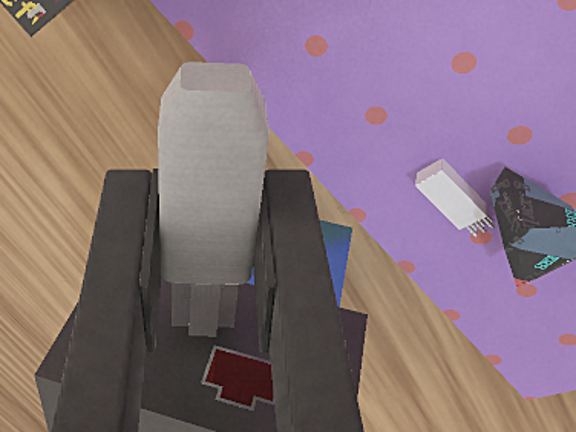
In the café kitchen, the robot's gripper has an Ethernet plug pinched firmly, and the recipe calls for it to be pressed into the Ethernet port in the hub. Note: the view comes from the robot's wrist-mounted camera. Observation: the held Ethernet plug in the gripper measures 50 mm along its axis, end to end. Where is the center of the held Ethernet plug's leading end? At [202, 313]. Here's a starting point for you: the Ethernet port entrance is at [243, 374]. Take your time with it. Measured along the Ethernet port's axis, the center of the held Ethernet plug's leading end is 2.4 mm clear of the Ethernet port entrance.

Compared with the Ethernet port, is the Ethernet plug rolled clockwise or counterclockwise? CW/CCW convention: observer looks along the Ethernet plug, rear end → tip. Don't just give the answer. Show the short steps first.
Across its tip, its midline runs from [172, 312] to [233, 314]
Matched to the Ethernet port, that would run from [174, 306] to [232, 321]
So it's rolled about 17° counterclockwise
So: counterclockwise
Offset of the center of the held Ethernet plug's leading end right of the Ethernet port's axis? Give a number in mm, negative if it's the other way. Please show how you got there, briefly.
Tip at [202, 313], Ethernet port at [243, 374]
Gap along the axis ≈ 2.4 mm
Pushed straight in, it lands at [202, 321]
Its miss has a component of 46.6 px left
Scale that way ≈ 5.39 px/mm
Offset = 46.6 / 5.39 = 8.6 mm
So: -8.6
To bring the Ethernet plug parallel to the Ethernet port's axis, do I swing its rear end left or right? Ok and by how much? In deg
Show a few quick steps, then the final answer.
Tip at [202, 313]
50 mm back along its center line: [215, 78]
If it were straight, that would be at [219, 82]
The difference has a component of 5.1 px left
At about 7.35 px/mm, that's 5.1 / 7.35 = 0.7 mm
Its rear end leans asin(0.7 / 50) = 1° that way, so its tip points right
So: 1° right
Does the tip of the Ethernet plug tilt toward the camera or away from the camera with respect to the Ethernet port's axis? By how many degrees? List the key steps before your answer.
If it were straight, the Ethernet plug would be seen about 38° from end-on
It's seen about 39° from end-on
Its rear end leans 39 - 38 = 1° away from the camera, so its tip points toward the camera
So: 1° toward
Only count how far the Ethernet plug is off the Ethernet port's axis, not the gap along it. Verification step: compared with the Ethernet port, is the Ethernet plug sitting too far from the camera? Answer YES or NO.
YES
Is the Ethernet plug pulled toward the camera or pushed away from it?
pushed
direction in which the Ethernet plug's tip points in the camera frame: [-0.04, 0.77, 0.64]
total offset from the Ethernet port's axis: 13.5 mm
